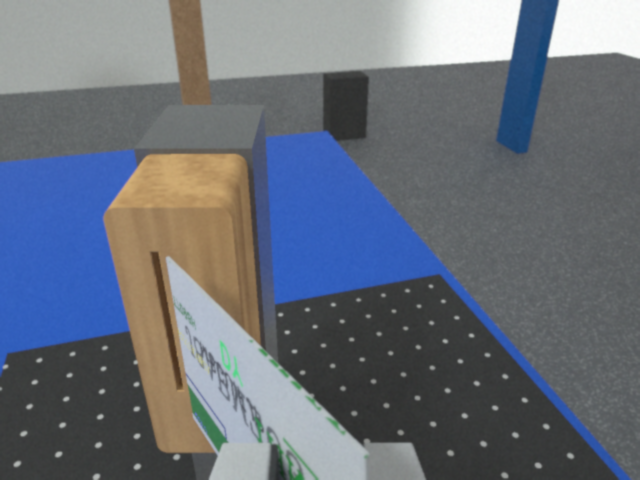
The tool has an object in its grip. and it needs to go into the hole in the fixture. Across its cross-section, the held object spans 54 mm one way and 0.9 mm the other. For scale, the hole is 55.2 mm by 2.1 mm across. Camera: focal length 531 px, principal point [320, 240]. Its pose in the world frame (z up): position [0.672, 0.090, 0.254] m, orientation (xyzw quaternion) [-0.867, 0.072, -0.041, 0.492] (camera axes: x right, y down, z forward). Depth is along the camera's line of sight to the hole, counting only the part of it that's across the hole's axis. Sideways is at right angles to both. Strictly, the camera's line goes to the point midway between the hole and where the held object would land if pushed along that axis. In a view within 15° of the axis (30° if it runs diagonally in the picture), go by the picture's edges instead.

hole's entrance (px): [168, 327]
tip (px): [181, 342]
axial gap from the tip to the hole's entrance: 12.5 mm
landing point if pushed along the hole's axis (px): [190, 314]
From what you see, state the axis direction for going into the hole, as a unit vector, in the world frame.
[0.16, 0.99, 0.00]
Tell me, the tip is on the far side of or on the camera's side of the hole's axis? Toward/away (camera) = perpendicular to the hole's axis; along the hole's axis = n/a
camera's side
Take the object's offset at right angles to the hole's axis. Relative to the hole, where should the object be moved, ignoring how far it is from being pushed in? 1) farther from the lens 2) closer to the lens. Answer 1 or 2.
1
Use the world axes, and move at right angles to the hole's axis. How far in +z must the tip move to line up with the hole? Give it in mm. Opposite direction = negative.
-5.1
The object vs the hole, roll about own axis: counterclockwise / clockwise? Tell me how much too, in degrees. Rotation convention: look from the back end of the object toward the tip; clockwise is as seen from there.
0°
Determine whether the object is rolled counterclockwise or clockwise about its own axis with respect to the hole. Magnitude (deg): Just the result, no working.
0°
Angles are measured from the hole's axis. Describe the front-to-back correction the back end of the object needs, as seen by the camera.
Leaning away from the camera
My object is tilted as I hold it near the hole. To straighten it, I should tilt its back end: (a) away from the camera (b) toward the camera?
a
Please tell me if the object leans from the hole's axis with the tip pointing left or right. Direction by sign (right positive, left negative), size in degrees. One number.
-27
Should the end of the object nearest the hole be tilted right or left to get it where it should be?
right
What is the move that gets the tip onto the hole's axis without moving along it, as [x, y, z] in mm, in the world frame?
[-7.3, 1.2, -5.1]
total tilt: 34°
